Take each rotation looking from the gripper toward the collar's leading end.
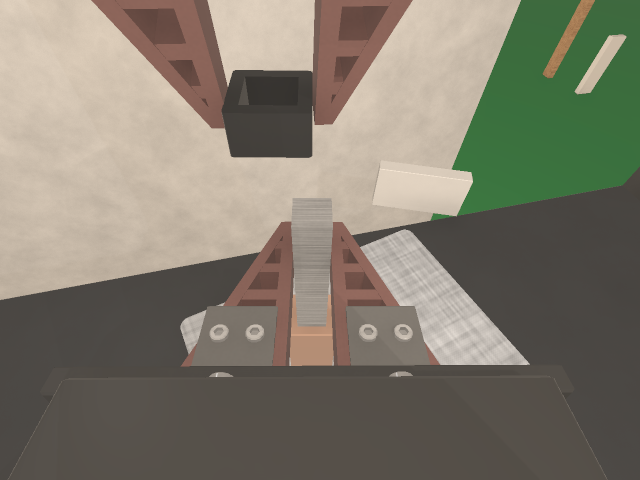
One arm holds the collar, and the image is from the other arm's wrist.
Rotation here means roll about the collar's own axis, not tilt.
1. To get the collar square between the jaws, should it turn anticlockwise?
yes
